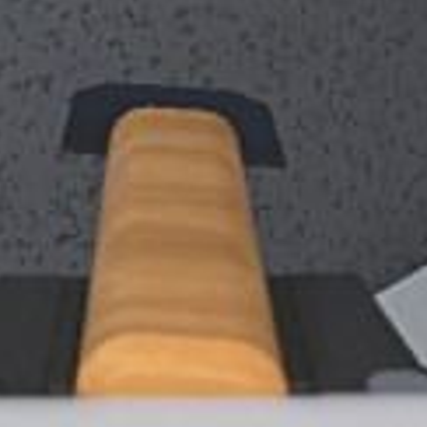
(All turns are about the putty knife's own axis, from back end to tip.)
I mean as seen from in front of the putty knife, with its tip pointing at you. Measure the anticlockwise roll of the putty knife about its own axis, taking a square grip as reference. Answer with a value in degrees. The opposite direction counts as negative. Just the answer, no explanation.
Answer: 4.9
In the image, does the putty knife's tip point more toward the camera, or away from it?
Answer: away
